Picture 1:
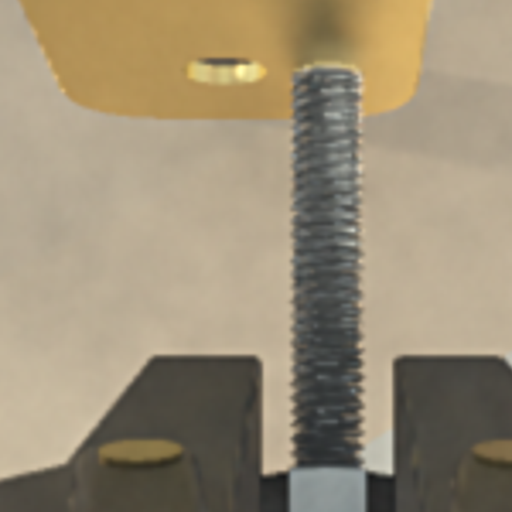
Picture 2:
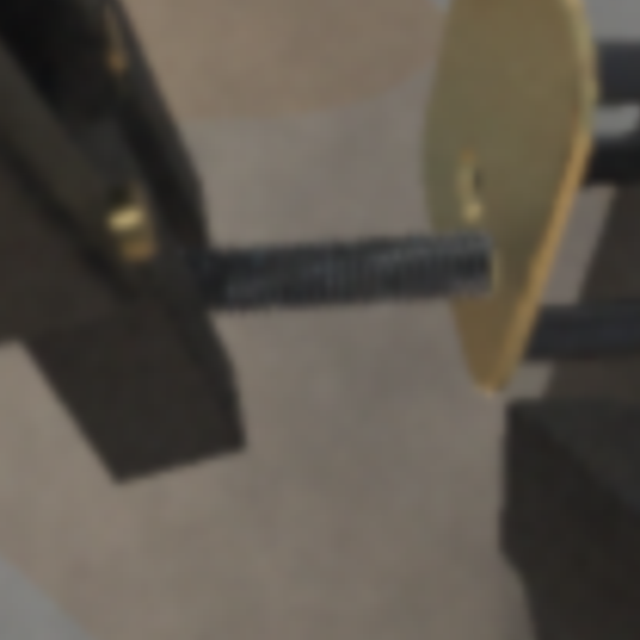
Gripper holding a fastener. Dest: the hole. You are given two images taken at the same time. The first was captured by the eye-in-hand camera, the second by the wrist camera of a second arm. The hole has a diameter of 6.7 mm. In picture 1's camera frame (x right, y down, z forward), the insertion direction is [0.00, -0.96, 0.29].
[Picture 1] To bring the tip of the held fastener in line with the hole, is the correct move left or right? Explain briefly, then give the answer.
Tip at (327, 73), hole at (224, 71)
Gap along the axis ≈ 0.1 mm
Pushed straight in, it lands at (327, 72)
Its miss has a component of 103.2 px right
Scale that way ≈ 12.38 px/mm
Offset = 103.2 / 12.38 = 8.3 mm
Answer: Left
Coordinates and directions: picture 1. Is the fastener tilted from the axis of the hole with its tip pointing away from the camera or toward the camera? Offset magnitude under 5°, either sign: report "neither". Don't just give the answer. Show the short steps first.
Tip at (327, 73)
30 mm back along its center line: (327, 448)
If it were straight, that would be at (327, 448)
The difference has a component of 0.0 px toward the camera
At about 1.58 px/mm, that's 0.0 / 1.58 = 0.0 mm
Its back end leans asin(0.0 / 30) = 0° that way
Answer: neither
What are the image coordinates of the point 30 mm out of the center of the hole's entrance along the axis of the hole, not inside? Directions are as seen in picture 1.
(217, 445)
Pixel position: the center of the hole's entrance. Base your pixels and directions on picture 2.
(468, 185)
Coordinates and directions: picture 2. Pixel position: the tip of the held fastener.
(488, 263)
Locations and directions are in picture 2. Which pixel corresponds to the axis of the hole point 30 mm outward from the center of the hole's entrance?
(125, 205)
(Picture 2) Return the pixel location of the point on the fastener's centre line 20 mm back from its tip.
(255, 278)
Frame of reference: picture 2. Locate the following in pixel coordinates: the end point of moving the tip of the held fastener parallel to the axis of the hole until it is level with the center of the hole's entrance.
(489, 263)
